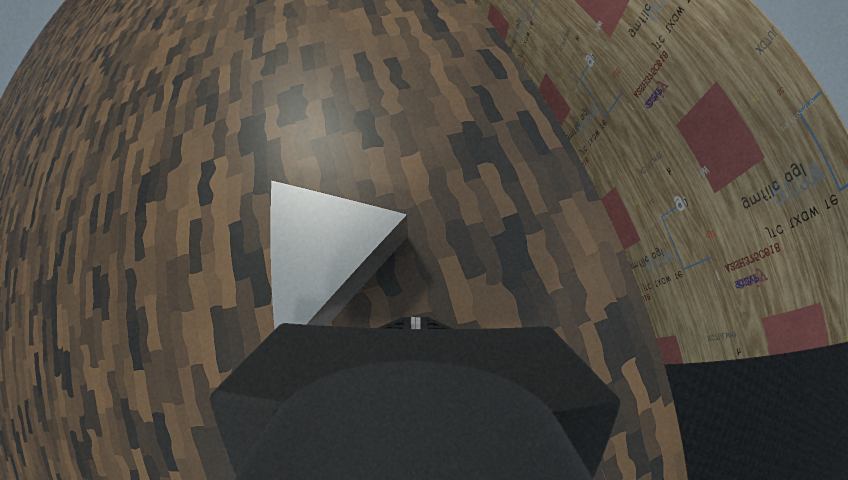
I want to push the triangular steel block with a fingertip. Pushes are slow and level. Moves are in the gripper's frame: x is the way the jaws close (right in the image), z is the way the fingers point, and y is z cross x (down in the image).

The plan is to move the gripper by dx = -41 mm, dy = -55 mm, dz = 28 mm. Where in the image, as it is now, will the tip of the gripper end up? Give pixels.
(342, 204)

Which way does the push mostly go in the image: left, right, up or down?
up

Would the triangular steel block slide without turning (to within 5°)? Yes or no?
No
